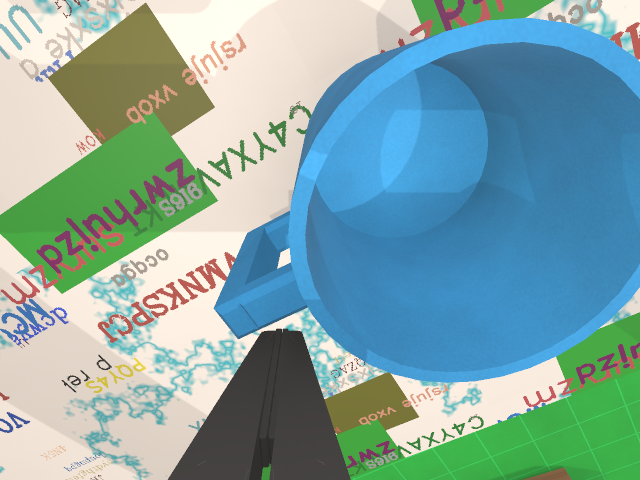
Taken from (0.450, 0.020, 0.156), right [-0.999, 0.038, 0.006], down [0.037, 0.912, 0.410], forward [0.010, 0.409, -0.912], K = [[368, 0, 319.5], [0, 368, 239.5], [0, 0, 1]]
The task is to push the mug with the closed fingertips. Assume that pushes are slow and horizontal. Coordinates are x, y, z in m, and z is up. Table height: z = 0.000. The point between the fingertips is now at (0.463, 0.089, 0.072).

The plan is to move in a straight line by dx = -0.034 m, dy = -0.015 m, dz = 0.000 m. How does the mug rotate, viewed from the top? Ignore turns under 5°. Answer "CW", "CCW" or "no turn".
CCW

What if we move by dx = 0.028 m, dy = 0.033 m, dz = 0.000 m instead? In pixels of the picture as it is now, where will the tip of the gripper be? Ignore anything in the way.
(205, 425)

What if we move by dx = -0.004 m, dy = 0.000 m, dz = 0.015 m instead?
(295, 378)

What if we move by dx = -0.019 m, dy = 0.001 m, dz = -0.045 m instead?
(341, 267)

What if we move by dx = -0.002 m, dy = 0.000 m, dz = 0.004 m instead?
(287, 349)
